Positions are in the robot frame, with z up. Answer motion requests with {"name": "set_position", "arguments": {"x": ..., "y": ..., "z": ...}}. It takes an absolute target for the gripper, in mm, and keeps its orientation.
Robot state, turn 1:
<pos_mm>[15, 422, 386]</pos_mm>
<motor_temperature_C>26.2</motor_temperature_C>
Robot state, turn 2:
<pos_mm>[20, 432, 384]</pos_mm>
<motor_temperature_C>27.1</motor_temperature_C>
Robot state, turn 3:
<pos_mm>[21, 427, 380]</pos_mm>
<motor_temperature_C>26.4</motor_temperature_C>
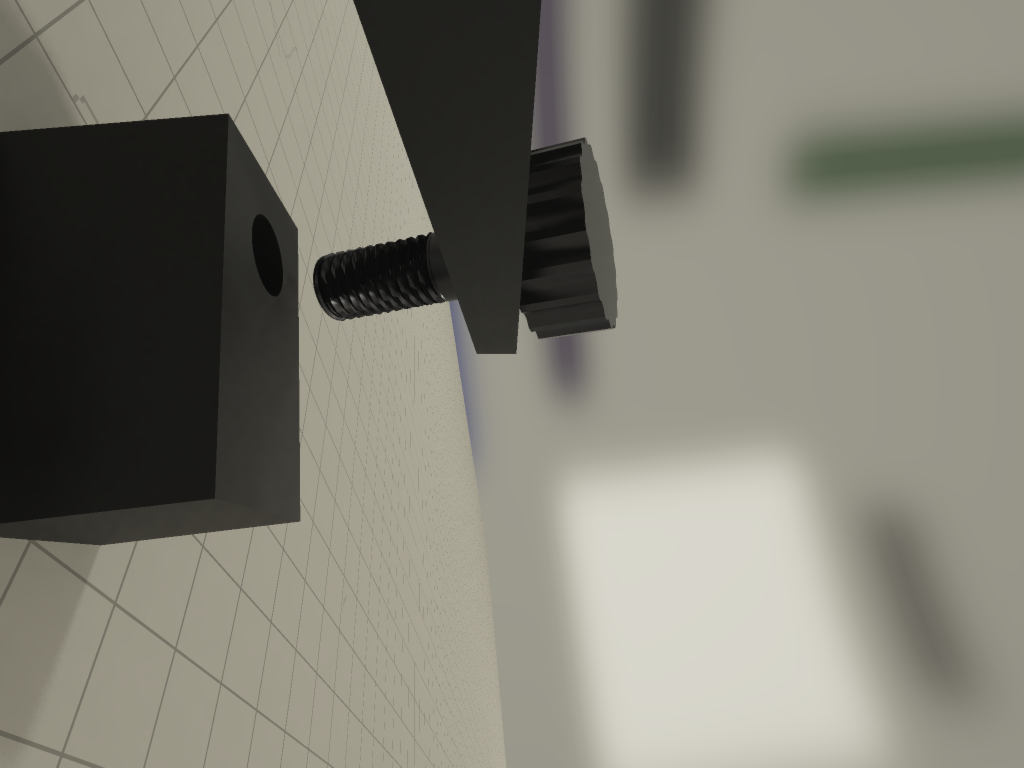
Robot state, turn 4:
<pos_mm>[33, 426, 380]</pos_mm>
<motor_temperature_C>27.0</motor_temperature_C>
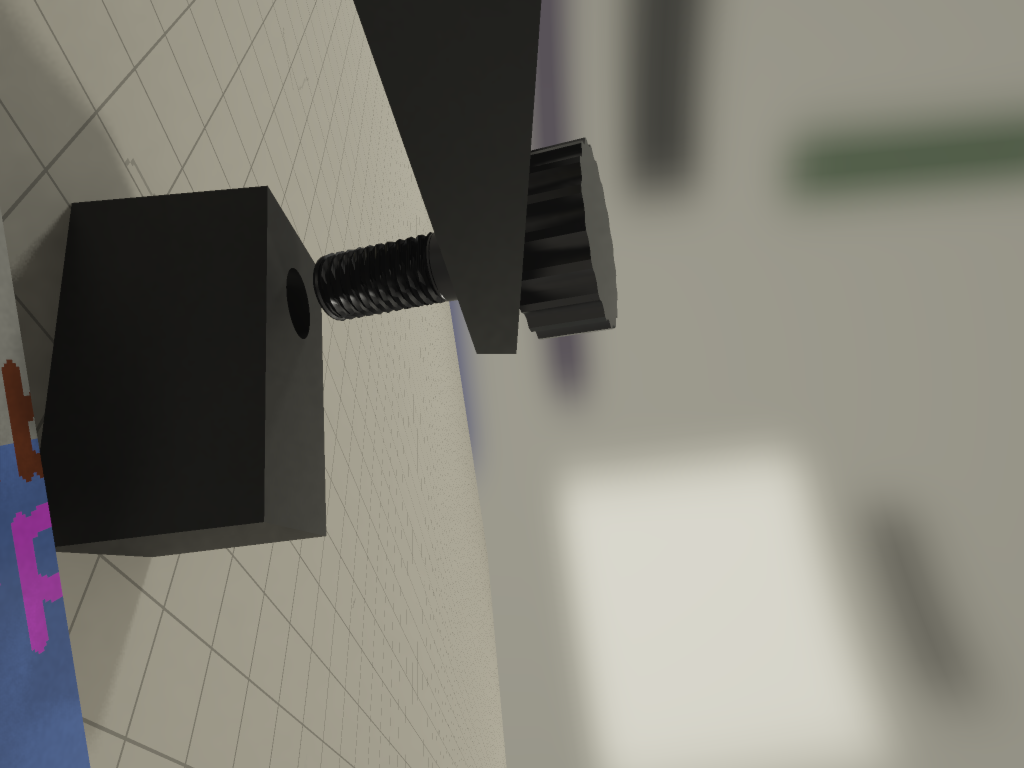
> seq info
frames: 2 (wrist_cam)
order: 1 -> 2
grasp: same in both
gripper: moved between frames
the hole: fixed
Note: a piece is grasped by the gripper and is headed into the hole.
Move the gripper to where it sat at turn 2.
{"name": "set_position", "arguments": {"x": 20, "y": 432, "z": 384}}

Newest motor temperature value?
27.0 C
